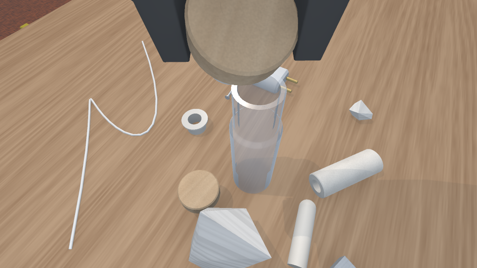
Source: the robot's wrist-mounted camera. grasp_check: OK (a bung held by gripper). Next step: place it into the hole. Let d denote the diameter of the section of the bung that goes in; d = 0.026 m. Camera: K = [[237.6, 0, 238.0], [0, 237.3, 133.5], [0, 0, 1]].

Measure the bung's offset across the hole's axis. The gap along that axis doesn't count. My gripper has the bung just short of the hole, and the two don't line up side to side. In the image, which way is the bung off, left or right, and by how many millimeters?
Left, 15.0 mm
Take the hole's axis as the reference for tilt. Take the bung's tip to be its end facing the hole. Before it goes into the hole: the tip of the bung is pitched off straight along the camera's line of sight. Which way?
Away from the lens
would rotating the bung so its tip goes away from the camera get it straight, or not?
no
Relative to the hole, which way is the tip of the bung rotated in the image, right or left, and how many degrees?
Left, 12 degrees
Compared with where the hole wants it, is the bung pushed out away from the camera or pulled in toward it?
Pulled in
